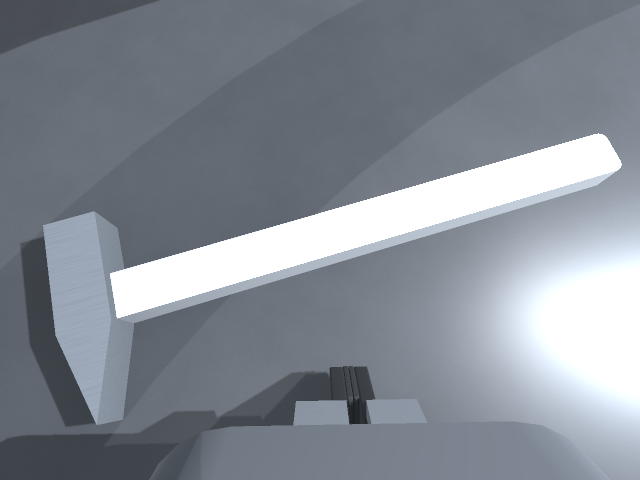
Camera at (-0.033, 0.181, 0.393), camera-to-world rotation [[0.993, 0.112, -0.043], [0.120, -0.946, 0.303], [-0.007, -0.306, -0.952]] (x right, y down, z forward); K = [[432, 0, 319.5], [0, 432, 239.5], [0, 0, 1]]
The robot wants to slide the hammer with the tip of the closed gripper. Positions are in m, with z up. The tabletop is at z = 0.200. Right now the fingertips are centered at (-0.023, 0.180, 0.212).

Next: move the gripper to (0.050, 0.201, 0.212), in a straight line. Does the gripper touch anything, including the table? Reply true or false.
false
